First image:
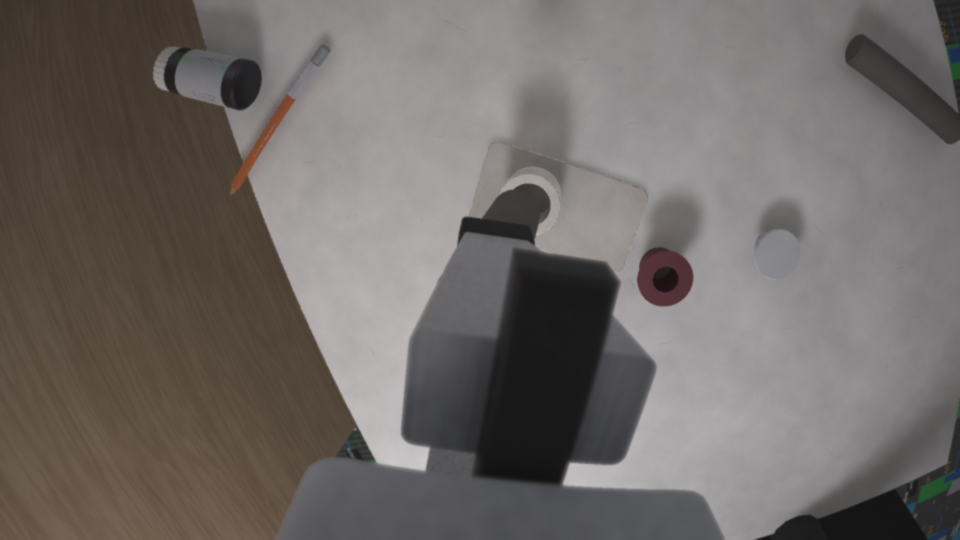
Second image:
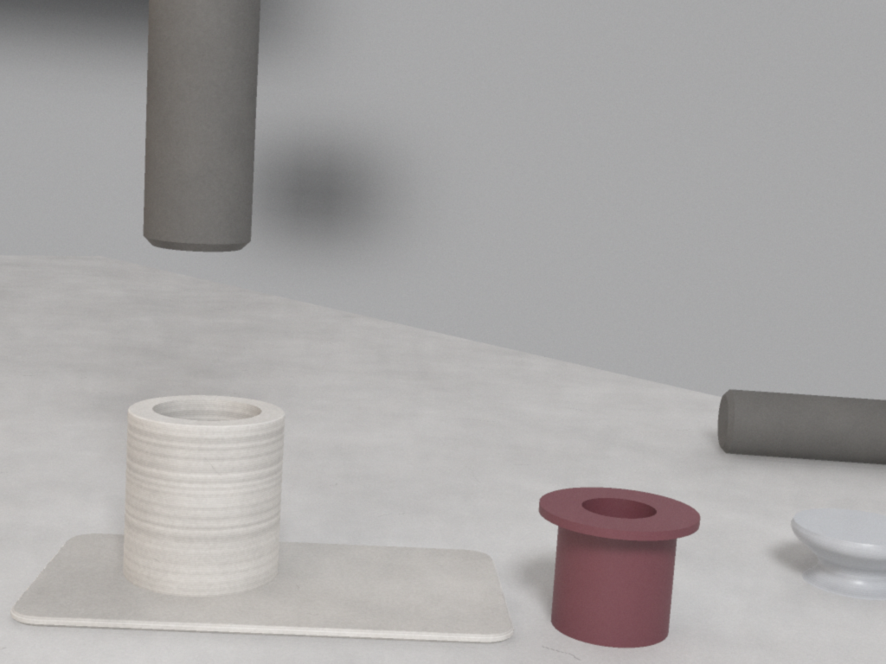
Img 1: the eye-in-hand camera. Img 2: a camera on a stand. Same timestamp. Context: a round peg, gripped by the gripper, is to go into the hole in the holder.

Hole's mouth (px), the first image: [528, 205]
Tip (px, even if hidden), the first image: [516, 212]
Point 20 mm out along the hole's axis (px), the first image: [525, 211]
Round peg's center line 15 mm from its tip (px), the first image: [512, 220]
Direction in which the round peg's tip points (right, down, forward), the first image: [0.18, -0.34, 0.92]
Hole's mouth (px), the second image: [207, 409]
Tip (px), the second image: [197, 246]
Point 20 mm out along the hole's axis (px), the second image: [210, 325]
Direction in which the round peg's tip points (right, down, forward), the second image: [-0.07, 0.98, 0.17]
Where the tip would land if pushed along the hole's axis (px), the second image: [191, 407]
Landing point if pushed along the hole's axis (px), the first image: [522, 199]
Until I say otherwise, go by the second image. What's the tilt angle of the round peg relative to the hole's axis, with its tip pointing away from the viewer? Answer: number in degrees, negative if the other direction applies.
2
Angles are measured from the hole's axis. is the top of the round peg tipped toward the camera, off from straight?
yes
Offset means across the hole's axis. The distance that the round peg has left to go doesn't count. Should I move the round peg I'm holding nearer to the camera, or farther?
I should move it nearer.
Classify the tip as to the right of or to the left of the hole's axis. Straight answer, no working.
Left
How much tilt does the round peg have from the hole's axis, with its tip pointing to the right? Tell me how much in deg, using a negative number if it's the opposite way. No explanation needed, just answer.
0
